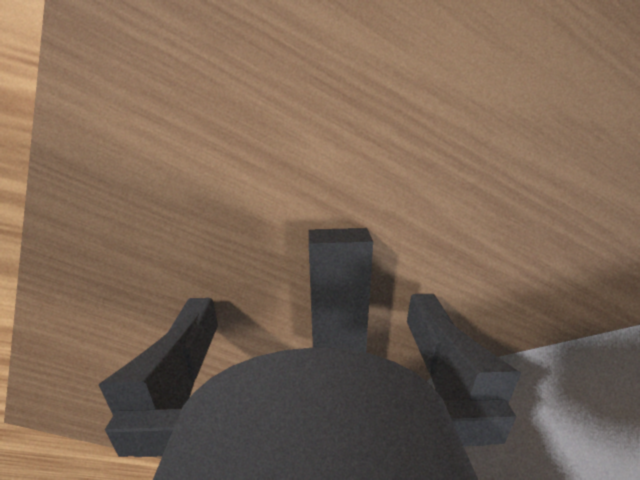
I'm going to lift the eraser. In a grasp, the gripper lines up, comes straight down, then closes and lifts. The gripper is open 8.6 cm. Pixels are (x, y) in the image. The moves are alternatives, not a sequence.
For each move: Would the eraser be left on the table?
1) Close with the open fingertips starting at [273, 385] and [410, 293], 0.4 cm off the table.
Yes
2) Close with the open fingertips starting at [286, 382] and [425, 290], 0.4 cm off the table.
Yes
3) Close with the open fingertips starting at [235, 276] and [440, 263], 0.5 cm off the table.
No
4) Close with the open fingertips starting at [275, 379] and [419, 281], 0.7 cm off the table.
No
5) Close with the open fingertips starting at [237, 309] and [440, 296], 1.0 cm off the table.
No
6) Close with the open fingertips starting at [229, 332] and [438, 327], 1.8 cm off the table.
Yes
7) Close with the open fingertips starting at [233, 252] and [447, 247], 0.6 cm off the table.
No
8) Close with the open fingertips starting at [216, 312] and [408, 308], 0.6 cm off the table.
No
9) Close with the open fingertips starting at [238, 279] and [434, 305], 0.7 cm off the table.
No
